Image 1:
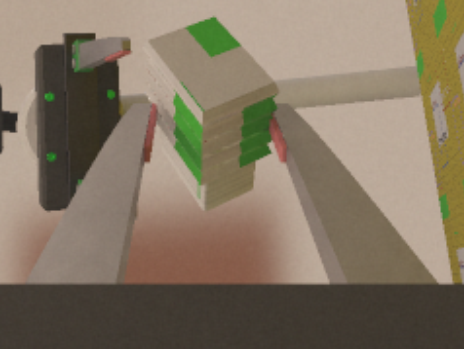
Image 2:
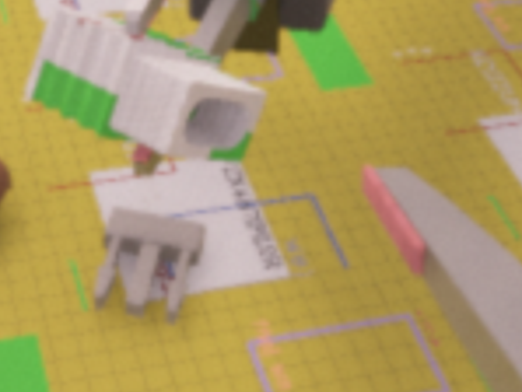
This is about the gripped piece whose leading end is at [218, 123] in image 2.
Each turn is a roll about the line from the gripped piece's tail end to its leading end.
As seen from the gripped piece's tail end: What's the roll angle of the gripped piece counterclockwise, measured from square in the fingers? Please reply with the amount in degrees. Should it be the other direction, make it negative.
29
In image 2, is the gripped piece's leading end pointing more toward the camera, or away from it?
Toward
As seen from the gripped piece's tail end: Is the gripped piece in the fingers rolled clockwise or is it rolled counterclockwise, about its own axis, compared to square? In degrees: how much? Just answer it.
29 deg counterclockwise
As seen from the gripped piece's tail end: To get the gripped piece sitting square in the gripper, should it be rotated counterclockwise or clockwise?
Clockwise
